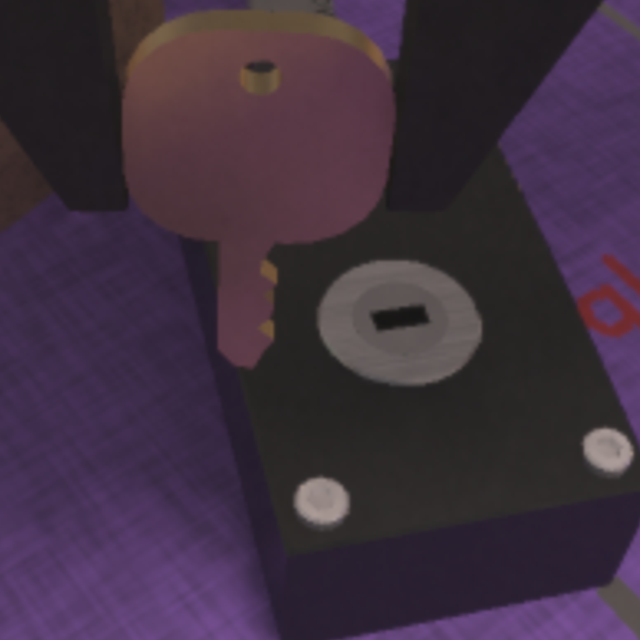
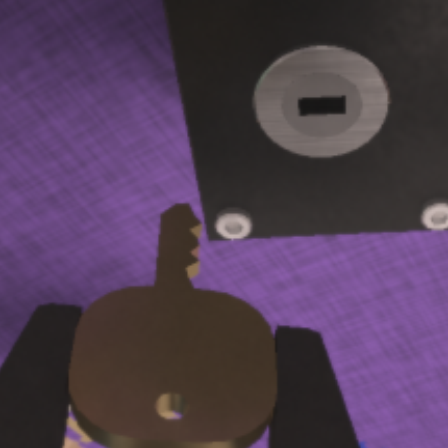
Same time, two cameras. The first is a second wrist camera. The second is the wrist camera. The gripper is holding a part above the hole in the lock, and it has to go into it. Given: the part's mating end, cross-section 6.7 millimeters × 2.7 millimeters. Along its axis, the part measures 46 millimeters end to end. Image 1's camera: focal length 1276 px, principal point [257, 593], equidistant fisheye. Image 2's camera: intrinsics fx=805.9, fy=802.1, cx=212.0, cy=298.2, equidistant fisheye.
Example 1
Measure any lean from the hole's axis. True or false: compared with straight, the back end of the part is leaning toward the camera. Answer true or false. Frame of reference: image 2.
true
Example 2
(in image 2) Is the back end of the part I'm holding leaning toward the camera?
Yes.
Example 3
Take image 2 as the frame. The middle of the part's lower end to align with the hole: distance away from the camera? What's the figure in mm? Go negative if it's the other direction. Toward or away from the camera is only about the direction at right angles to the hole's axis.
-14
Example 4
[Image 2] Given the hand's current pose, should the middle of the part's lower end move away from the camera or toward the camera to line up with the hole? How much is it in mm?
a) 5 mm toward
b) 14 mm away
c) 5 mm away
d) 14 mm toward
d
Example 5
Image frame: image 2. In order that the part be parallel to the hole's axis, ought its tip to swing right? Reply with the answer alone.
Yes
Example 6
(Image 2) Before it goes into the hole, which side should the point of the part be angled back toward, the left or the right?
It should be angled back toward the right.
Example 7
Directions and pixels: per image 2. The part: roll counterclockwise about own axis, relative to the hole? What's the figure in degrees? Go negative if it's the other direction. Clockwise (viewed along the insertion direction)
-12
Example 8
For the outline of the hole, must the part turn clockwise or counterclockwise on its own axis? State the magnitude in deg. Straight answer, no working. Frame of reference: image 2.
Counterclockwise, 12 degrees
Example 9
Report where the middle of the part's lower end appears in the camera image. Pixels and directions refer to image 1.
[245, 358]
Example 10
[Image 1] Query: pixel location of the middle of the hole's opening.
[400, 318]
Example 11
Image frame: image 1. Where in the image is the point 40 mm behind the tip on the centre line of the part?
[260, 72]
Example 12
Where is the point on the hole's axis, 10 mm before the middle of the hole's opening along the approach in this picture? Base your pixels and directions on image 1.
[407, 266]
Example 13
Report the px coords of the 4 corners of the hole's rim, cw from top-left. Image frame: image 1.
[369, 312], [423, 304], [431, 323], [376, 332]
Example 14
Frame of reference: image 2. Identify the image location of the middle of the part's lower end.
[182, 210]
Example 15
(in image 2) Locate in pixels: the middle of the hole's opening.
[322, 105]
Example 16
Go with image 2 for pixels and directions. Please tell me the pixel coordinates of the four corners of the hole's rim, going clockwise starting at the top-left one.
[297, 98], [345, 95], [346, 113], [299, 115]
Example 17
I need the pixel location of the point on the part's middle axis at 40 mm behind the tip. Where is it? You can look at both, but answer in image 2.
[171, 410]
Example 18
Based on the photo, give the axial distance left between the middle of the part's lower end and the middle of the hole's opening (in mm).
11 mm
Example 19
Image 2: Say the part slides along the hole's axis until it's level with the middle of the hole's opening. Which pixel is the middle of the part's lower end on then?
[187, 167]
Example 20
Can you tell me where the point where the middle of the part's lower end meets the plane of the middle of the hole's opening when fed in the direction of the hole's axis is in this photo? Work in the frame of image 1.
[246, 412]
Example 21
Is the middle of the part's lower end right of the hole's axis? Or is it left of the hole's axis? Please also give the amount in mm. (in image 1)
Left, 19 mm
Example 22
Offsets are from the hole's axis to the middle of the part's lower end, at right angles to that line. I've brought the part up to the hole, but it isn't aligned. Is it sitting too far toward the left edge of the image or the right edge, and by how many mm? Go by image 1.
The left edge, 19 mm
